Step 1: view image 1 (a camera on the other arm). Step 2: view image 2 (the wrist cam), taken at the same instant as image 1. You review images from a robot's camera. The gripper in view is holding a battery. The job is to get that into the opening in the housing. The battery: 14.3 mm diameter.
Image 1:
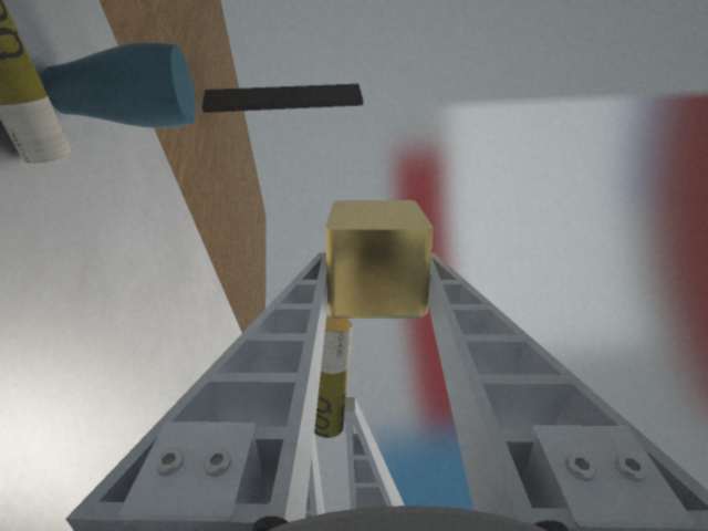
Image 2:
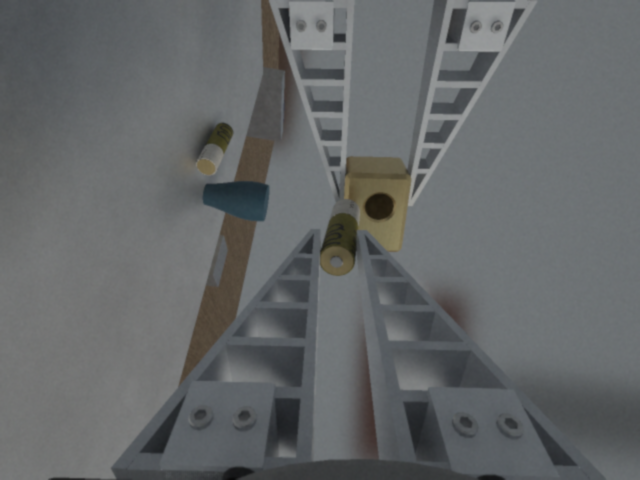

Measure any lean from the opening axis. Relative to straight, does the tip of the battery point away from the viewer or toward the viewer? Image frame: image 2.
away
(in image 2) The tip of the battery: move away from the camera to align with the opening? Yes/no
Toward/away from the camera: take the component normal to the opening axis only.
yes
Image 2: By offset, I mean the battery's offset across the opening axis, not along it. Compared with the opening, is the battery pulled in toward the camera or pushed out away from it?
Pulled in
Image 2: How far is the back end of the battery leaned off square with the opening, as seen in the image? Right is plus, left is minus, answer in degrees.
-4°
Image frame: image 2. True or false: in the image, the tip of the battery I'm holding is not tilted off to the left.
True
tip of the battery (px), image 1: (334, 323)
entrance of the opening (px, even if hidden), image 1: (380, 298)
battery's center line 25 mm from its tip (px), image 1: (330, 377)
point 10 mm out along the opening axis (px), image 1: (380, 321)
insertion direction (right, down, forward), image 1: [-0.01, -0.94, -0.34]
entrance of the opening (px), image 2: (379, 207)
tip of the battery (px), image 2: (346, 211)
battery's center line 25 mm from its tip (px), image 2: (342, 232)
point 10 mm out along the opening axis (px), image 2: (381, 215)
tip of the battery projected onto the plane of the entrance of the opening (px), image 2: (345, 204)
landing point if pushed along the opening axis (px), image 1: (333, 300)
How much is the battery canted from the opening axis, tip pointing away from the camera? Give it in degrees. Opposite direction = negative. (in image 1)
+2
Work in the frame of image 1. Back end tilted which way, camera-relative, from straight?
Toward the camera.
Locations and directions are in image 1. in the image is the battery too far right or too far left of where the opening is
too far left
